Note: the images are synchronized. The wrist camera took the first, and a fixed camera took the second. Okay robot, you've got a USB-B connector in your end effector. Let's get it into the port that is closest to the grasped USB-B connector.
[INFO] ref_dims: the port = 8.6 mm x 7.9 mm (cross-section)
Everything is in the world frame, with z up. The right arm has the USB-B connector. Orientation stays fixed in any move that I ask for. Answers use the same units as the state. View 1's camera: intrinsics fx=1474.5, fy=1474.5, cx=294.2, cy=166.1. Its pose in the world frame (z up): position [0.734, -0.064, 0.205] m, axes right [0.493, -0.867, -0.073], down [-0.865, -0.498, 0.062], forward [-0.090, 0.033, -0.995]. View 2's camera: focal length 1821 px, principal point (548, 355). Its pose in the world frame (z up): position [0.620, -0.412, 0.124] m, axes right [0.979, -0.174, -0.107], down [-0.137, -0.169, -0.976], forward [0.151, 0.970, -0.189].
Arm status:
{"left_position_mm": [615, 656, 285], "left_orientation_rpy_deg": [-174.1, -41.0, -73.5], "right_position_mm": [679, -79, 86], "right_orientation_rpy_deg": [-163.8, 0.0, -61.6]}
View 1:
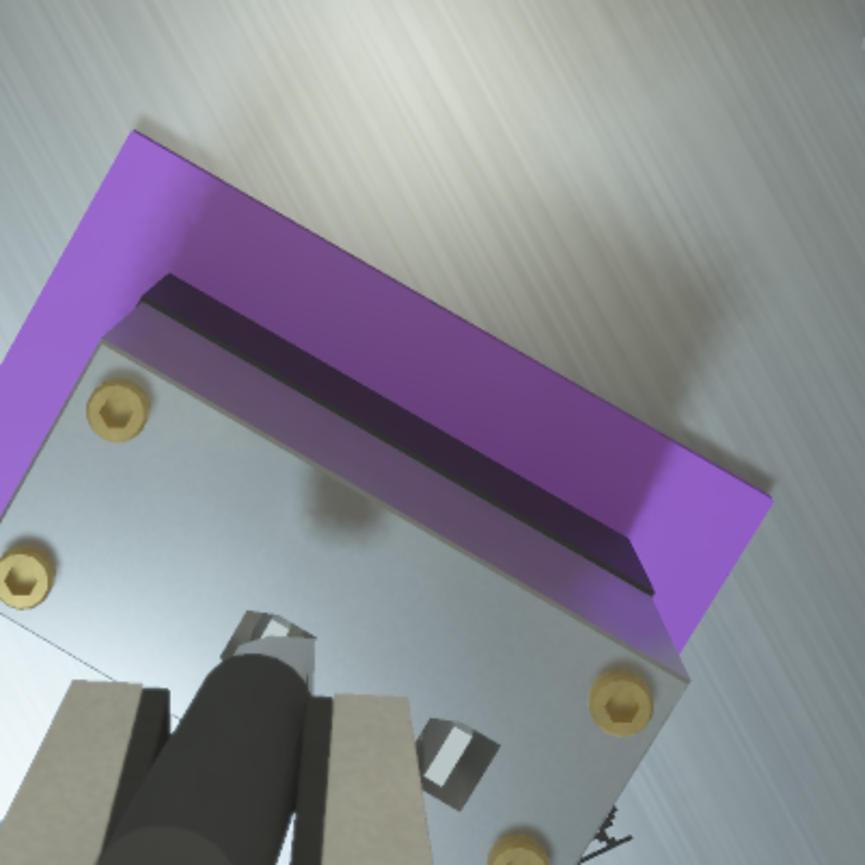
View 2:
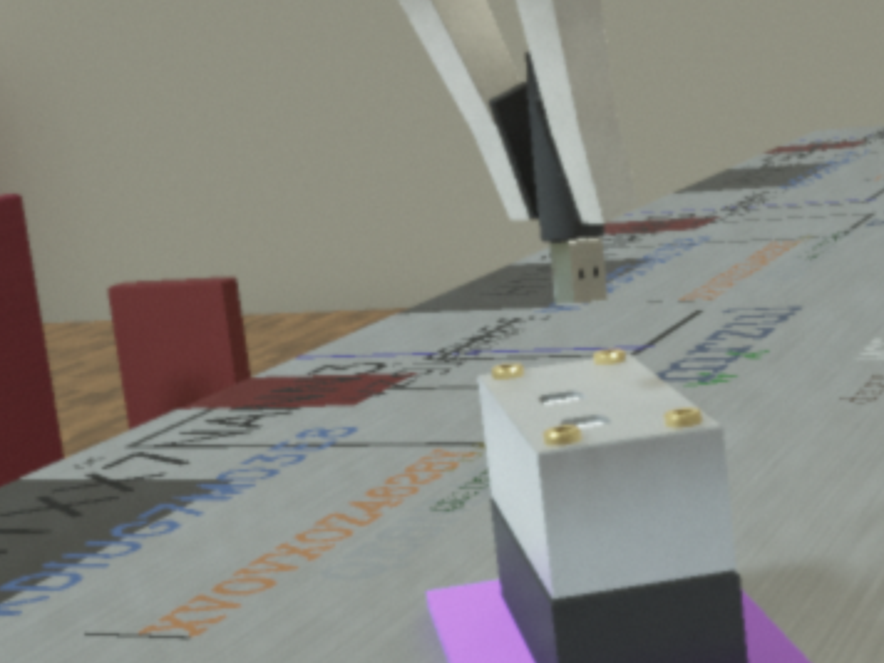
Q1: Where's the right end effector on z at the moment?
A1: 86 mm
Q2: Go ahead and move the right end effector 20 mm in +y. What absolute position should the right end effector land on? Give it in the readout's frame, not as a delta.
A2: [679, -59, 86]
